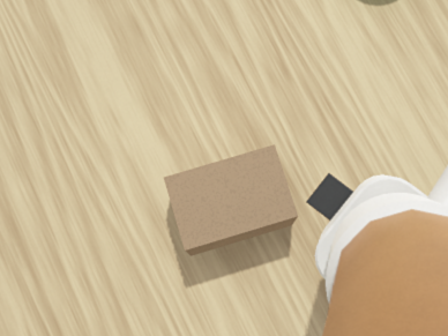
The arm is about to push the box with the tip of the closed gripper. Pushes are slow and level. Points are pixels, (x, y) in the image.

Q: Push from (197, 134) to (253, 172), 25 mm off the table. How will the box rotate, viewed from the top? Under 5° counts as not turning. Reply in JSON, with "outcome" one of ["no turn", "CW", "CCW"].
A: {"outcome": "CW"}
